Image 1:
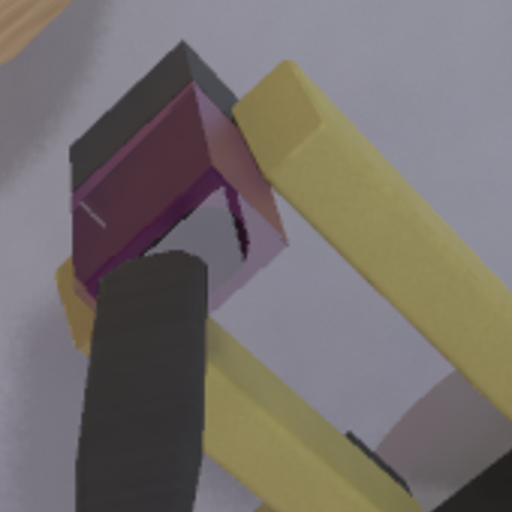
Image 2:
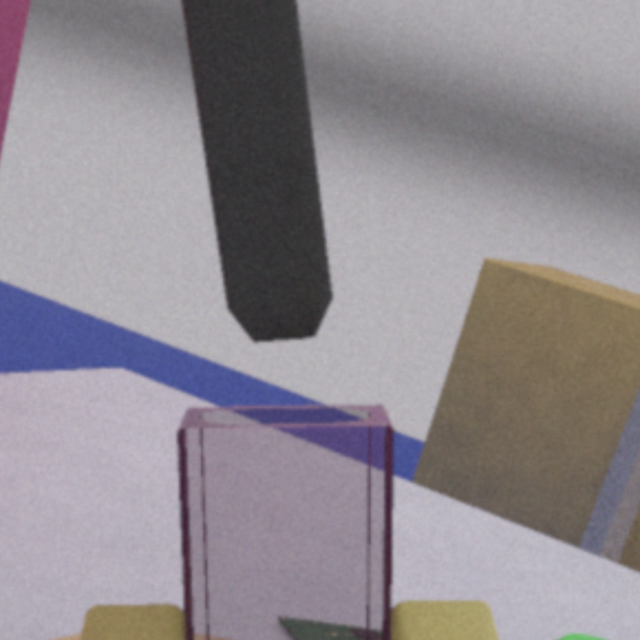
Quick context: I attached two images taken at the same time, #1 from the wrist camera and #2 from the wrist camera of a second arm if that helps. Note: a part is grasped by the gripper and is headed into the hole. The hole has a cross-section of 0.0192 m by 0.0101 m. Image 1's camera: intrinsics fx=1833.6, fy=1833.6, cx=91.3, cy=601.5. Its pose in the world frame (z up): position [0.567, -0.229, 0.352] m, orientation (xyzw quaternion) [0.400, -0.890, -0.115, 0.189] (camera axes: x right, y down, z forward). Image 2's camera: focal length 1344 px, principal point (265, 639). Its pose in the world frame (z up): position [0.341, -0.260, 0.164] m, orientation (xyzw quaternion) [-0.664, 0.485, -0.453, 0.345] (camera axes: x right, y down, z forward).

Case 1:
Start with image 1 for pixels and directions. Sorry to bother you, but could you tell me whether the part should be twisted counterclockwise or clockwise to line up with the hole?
Counterclockwise

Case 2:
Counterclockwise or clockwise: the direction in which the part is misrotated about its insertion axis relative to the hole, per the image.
clockwise

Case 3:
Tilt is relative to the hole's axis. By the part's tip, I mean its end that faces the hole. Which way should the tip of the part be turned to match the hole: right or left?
Left

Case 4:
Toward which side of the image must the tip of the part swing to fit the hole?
Left

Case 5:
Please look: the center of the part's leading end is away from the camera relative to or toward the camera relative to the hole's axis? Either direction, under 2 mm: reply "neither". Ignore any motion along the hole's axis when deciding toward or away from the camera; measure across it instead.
toward

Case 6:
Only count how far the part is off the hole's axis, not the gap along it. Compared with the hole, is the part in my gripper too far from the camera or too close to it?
It's too close to the camera.

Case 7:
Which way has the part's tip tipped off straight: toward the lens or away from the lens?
Toward the lens, by 5°.

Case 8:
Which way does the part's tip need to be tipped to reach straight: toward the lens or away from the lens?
Away from the lens, by 5°.
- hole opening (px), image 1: (180, 270)
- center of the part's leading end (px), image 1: (154, 263)
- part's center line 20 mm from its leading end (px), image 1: (147, 346)
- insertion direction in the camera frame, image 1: [-0.02, -0.53, 0.85]
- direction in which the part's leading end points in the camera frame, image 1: [0.06, -0.60, 0.79]
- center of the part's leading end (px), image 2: (284, 339)
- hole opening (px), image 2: (285, 415)
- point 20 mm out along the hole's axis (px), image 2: (282, 229)
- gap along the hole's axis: 8 mm
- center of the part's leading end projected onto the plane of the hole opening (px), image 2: (285, 407)
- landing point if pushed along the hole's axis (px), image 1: (151, 240)

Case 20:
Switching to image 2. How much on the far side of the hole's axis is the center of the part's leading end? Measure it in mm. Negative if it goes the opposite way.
5

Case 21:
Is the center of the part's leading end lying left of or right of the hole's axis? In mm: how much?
0 mm

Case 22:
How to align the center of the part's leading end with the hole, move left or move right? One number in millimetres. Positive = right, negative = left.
0
